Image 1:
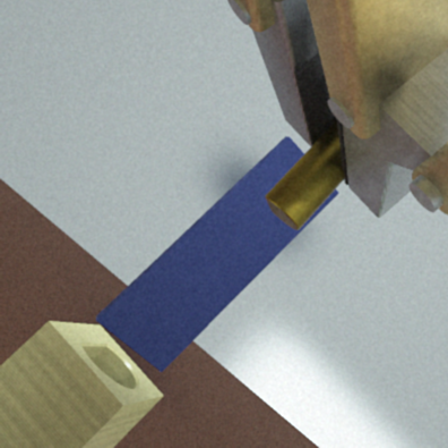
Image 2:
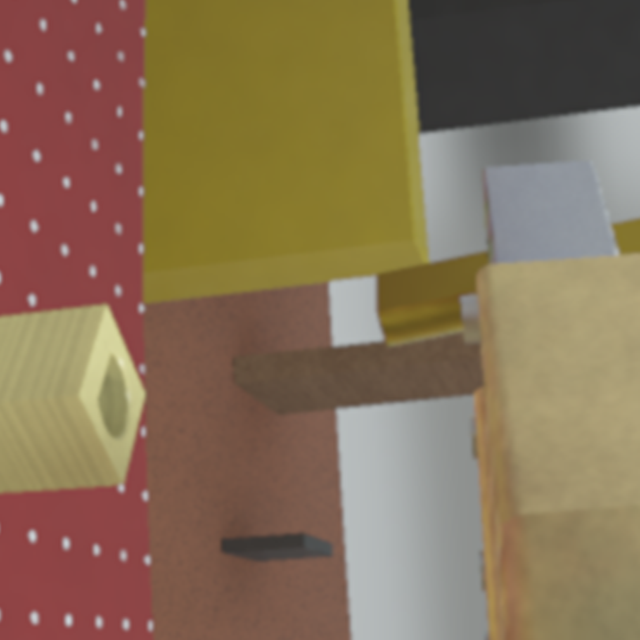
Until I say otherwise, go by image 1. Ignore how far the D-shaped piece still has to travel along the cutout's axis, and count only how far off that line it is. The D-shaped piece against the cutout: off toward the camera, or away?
away
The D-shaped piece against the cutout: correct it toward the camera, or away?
toward the camera
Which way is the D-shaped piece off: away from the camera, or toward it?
away
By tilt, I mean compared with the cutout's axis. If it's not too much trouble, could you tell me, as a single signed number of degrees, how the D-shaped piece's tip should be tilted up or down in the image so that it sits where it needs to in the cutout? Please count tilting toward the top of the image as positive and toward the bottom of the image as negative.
+3°
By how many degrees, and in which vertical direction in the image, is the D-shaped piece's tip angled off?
3° down
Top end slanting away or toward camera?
away
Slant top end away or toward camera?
toward
